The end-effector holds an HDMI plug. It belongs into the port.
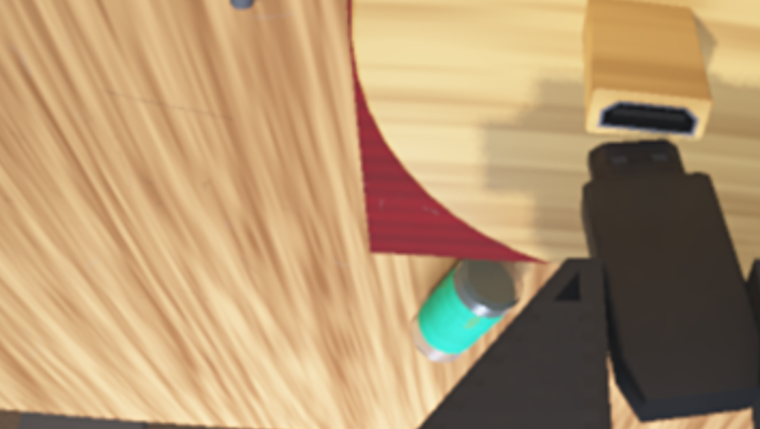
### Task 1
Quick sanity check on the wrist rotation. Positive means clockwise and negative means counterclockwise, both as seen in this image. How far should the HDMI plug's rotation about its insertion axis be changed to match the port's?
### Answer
5°
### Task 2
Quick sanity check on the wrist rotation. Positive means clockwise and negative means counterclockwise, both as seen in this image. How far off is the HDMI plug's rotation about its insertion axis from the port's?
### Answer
-5°
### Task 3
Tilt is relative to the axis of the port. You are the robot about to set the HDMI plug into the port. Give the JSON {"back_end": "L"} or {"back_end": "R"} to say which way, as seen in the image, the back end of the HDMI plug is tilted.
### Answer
{"back_end": "R"}
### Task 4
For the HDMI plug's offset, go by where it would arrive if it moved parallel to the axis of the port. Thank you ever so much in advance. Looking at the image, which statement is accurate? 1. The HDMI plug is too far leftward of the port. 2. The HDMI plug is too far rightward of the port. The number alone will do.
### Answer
1
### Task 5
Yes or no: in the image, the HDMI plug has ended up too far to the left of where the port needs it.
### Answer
Yes
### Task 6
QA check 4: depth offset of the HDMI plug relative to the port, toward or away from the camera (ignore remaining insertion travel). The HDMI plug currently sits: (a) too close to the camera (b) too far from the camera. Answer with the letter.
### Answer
b
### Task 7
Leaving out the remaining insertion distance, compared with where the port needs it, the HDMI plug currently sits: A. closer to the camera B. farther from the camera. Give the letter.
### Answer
B
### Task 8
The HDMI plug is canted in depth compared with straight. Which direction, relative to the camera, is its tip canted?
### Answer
Toward the camera
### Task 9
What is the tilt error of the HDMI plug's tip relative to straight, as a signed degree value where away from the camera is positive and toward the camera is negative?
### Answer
-3°
